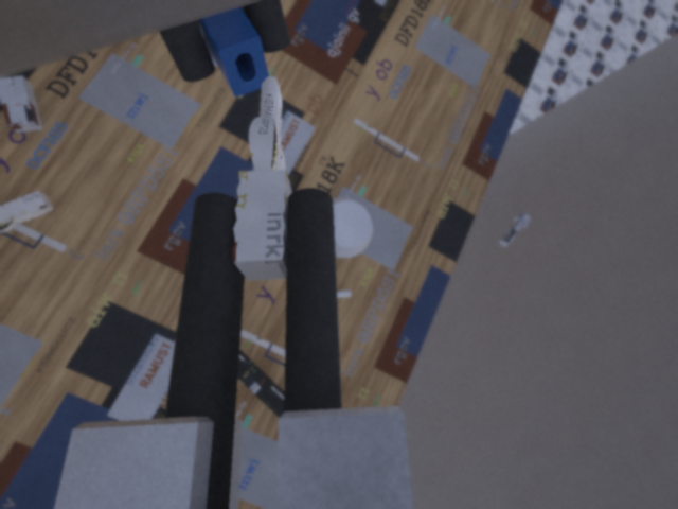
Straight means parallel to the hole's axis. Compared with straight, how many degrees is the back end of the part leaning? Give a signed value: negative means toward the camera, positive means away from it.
-8°
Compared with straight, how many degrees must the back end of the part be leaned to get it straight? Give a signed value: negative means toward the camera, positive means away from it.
+8°
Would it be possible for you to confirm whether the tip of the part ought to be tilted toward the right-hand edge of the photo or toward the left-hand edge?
It ought to be tilted toward the left-hand edge.
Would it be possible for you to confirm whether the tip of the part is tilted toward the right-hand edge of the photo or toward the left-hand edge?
It is tilted toward the right-hand edge.
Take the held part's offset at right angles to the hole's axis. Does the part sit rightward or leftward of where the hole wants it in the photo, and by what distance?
Rightward, 4.2 mm
